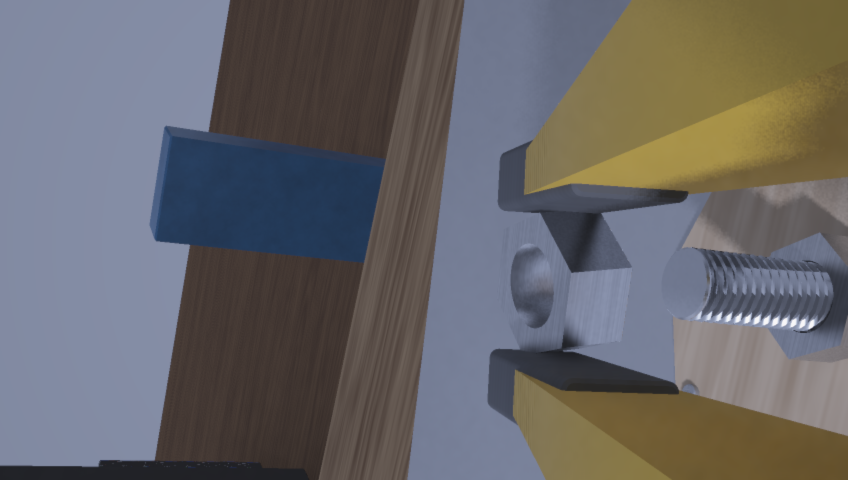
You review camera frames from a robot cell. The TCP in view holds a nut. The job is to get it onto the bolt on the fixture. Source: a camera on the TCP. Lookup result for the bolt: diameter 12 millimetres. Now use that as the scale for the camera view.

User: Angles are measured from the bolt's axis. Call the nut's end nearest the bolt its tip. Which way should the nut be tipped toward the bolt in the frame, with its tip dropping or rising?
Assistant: dropping

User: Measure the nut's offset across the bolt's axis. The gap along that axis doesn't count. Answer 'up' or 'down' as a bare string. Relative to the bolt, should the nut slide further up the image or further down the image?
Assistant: up

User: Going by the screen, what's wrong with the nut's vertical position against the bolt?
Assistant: It's low

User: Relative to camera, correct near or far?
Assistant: Far

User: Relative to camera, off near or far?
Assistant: Near
